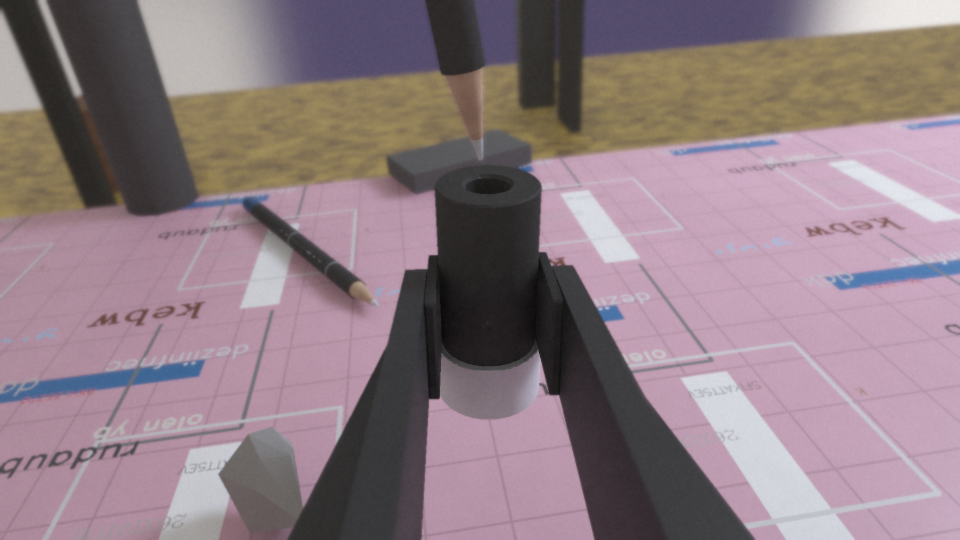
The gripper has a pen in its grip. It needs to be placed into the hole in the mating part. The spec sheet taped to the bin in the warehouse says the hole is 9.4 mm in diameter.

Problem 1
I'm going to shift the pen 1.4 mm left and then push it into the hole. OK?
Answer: Not yet. That move goes the wrong way. Tilt the pen's back end 10 degrees right, pivoting on its leading end. Move the pen 1.4 mm right. Then slide it straight in.
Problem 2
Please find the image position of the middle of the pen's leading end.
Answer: (480, 159)
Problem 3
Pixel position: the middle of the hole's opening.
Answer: (488, 183)
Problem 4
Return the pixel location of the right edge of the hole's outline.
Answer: (510, 183)
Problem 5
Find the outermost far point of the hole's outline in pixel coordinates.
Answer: (487, 175)
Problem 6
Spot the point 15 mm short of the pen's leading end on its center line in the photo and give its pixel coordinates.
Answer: (466, 84)
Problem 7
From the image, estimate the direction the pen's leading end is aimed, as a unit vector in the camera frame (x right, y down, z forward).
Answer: [0.18, 0.85, 0.50]
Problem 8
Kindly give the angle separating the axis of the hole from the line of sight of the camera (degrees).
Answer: 68
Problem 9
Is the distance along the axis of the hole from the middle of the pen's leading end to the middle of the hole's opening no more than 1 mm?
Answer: No
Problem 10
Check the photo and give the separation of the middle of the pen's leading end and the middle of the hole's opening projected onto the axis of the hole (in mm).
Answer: 5.3
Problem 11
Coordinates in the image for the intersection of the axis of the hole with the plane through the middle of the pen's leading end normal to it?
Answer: (487, 158)
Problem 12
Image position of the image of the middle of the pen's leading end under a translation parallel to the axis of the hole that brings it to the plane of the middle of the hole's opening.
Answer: (481, 184)
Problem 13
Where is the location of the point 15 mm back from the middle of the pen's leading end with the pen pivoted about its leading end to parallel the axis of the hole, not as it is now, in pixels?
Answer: (480, 83)
